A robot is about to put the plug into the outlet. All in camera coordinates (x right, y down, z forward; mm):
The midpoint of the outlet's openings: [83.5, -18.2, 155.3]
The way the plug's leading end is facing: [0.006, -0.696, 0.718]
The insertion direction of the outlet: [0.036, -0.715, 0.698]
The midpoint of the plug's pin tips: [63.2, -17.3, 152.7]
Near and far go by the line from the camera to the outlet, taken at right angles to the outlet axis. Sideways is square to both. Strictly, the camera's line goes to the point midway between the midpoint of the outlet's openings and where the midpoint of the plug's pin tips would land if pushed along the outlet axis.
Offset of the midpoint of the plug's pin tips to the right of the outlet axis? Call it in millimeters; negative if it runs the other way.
-15.8
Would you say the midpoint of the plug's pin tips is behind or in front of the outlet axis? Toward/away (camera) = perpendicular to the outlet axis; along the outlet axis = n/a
in front
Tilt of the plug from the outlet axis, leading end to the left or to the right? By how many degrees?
left, 2°
